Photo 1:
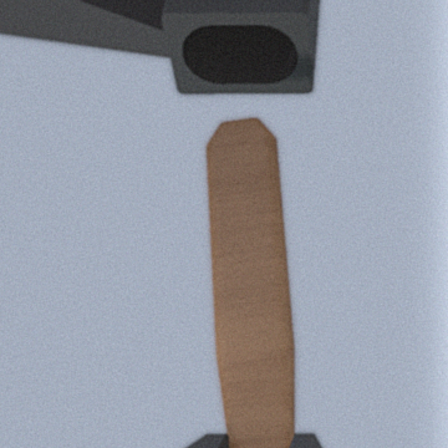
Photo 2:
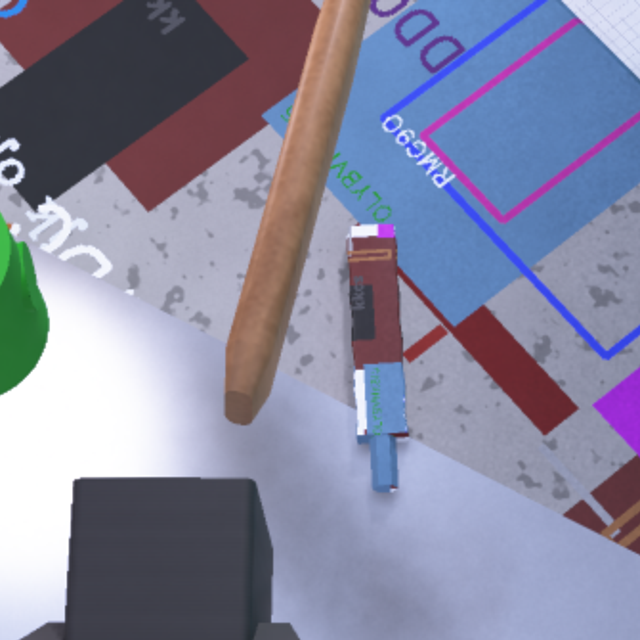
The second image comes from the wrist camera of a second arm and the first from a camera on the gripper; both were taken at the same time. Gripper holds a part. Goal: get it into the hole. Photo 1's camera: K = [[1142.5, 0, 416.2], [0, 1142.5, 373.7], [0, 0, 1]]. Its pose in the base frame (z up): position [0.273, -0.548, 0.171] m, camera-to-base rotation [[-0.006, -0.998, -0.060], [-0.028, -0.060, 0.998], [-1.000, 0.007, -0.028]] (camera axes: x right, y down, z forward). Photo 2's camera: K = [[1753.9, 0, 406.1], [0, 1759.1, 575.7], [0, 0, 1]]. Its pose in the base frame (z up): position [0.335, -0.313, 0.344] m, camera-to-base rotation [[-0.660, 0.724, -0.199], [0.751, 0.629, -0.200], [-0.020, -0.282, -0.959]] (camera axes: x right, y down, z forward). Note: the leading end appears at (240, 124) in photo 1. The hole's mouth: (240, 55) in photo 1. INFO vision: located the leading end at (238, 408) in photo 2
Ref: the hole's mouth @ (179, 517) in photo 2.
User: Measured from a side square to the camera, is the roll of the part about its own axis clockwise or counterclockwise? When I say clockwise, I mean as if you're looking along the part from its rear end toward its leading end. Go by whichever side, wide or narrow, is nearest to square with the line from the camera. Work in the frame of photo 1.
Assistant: counterclockwise
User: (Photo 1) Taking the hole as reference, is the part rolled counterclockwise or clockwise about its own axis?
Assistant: counterclockwise
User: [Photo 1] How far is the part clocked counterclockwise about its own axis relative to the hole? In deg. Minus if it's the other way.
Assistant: 5
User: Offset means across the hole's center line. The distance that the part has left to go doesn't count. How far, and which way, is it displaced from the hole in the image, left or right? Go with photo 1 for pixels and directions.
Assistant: 1.5 mm right
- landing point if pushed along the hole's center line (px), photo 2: (235, 518)
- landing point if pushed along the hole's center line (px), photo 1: (245, 80)
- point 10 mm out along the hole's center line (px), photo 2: (183, 413)
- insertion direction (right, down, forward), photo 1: [-0.01, -0.79, 0.61]
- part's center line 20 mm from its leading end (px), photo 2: (287, 226)
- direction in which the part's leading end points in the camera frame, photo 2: [-0.20, 0.91, -0.37]
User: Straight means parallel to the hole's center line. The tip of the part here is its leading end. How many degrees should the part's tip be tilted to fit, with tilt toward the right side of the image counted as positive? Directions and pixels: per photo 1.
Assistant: 9°
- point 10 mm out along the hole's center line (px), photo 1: (234, 95)
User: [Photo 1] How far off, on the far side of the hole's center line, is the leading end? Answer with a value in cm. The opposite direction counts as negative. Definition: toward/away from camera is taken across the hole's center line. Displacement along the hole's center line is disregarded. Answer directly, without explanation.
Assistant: 0.48
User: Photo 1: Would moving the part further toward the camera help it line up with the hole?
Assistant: Yes
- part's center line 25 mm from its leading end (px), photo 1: (249, 259)
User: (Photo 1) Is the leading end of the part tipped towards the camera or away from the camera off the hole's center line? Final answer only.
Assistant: towards
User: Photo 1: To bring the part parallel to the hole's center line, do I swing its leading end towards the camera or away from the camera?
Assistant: away
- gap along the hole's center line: 1.06 cm
